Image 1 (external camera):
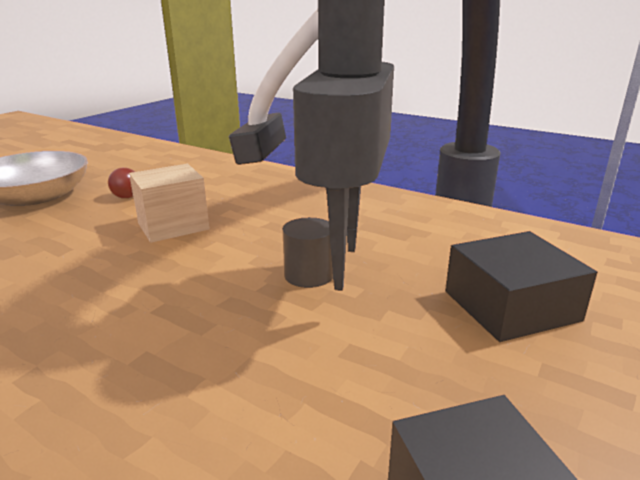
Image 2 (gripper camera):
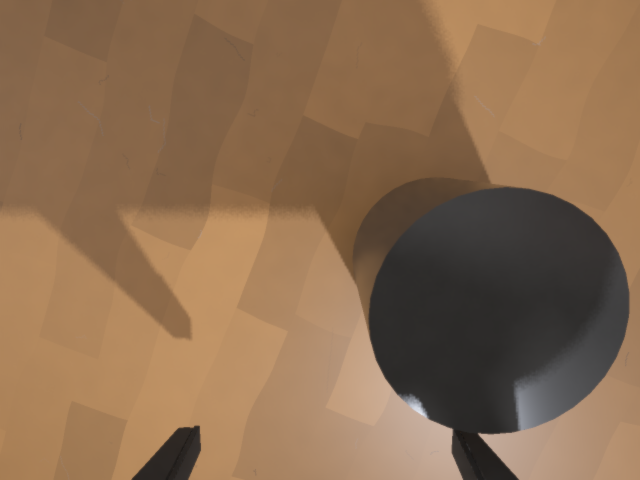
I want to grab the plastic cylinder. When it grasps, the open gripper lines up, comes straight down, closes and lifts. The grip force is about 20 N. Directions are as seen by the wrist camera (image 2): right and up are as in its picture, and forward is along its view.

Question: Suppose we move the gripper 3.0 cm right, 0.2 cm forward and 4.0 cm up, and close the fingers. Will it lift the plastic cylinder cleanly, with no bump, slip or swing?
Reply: Yes.

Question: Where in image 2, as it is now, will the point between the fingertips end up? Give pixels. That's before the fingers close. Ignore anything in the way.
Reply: (445, 274)
